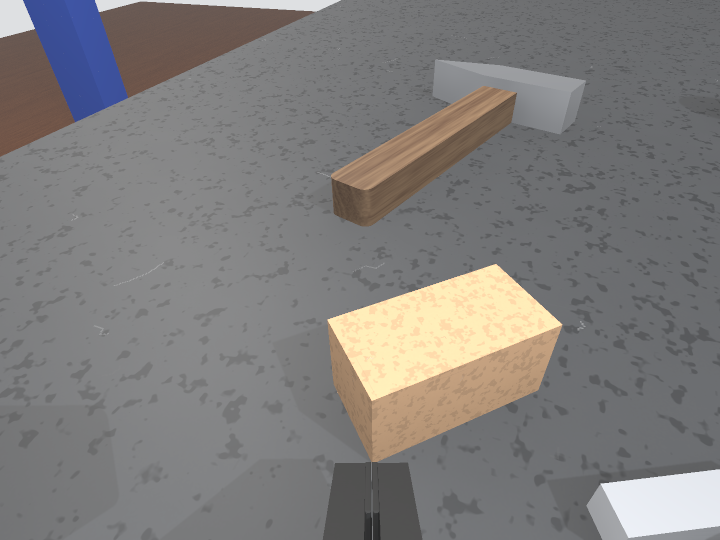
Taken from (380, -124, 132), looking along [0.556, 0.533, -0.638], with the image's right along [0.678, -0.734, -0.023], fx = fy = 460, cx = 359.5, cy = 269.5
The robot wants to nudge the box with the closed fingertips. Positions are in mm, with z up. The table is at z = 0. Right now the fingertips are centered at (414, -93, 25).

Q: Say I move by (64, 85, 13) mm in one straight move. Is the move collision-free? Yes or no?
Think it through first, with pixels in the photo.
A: Path of the gripper's tip: (372, 507) to (316, 210)
Height above the table: 25 mm to 38 mm
After 21 mm, a finger hits the box at (371, 400).
Answer: No

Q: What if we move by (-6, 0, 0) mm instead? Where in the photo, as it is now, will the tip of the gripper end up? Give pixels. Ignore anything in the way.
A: (352, 529)

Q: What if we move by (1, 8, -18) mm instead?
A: (353, 513)

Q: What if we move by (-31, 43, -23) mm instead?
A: (177, 522)
